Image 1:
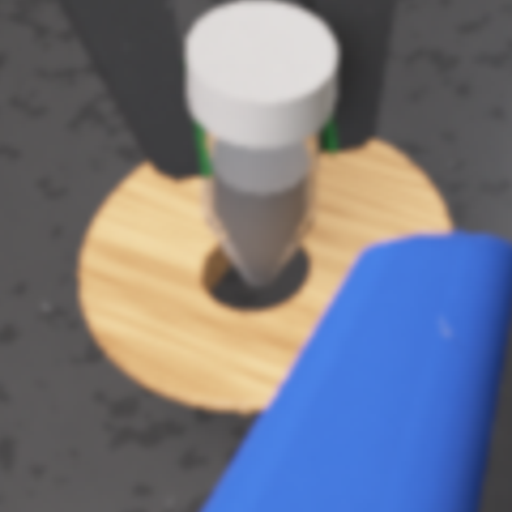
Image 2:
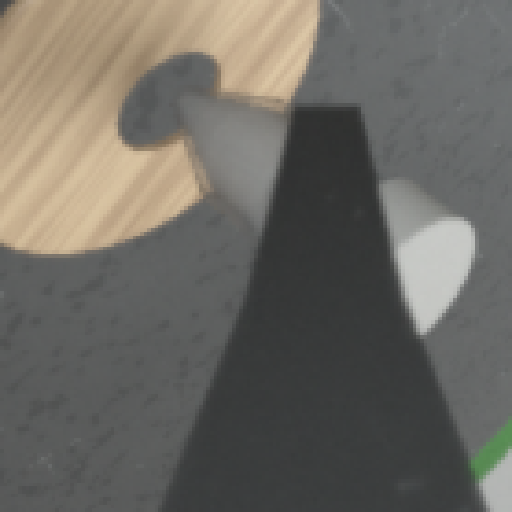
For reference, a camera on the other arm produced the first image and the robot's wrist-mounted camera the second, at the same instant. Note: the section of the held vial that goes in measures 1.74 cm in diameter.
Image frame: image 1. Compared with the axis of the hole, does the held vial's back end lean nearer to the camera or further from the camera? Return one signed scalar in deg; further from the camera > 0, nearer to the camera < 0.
0
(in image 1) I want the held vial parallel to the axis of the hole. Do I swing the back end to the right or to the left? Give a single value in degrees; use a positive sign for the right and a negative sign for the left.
-9
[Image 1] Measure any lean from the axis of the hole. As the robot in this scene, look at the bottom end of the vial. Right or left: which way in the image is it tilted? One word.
left
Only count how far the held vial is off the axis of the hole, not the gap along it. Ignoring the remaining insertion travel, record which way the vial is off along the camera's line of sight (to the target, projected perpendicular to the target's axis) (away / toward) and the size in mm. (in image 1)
Toward, 2 mm
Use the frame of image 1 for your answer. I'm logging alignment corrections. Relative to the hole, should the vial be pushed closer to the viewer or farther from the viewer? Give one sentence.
It should be pushed farther from the viewer.
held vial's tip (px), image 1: (259, 276)
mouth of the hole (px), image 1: (255, 269)
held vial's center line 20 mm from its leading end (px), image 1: (260, 189)
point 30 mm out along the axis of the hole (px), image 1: (226, 142)
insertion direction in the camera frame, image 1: [-0.01, 0.59, 0.81]
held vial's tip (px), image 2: (184, 99)
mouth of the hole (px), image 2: (170, 102)
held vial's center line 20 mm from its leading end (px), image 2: (268, 169)
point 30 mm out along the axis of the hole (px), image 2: (299, 238)
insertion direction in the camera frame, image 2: [-0.65, -0.63, 0.43]
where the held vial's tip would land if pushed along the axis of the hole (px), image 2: (182, 97)
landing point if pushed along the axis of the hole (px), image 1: (260, 278)
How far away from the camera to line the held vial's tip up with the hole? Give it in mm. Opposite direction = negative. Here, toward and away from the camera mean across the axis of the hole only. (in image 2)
-1
